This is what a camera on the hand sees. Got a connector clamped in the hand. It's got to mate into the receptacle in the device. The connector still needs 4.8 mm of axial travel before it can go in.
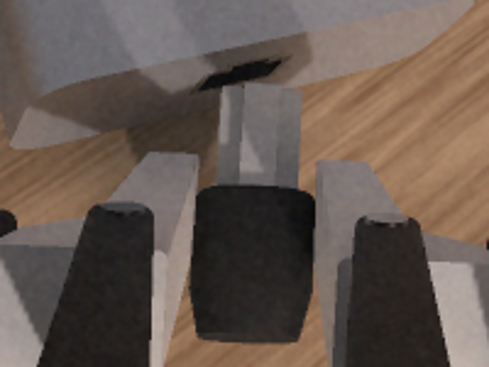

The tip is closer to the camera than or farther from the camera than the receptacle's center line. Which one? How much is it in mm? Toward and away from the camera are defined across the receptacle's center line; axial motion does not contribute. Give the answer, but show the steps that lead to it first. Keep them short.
Tip at (262, 93), receptacle at (240, 75)
Gap along the axis ≈ 4.8 mm
Pushed straight in, it lands at (252, 63)
Its miss has a component of 7.3 px closer to the camera
Scale that way ≈ 1.64 px/mm
Offset = 7.3 / 1.64 = 4.5 mm
So: Closer, 4.5 mm
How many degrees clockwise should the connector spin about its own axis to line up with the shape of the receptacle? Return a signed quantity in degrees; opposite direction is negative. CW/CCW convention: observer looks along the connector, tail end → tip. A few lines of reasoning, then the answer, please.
Across its tip, its midline runs from (222, 91) to (301, 95)
Matched to the receptacle, that would run from (224, 88) to (298, 98)
So it's rolled about 17° counterclockwise
So: 17
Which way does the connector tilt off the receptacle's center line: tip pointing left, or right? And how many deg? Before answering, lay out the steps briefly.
Tip at (262, 93)
30 mm back along its center line: (249, 306)
If it were straight, that would be at (327, 295)
The difference has a component of 77.1 px left
At about 7.34 px/mm, that's 77.1 / 7.34 = 10.5 mm
Its tail end leans asin(10.5 / 30) = 20° that way, so its tip points right
So: Right, 20°
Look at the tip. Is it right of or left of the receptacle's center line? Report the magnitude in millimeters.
Right, 2.3 mm
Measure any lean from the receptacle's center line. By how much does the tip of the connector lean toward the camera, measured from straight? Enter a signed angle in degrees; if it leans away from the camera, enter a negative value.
-5°
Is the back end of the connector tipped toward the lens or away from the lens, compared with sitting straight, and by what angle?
Toward the lens, 5°
